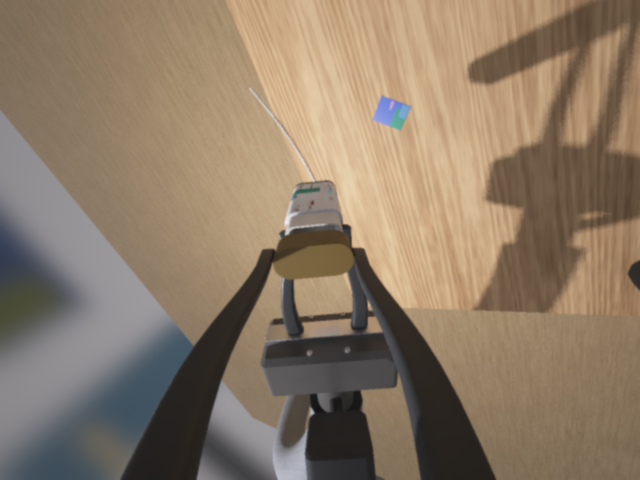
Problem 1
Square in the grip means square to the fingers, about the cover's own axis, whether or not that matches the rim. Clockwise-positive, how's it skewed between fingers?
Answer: -5°
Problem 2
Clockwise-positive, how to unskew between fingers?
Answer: +5°
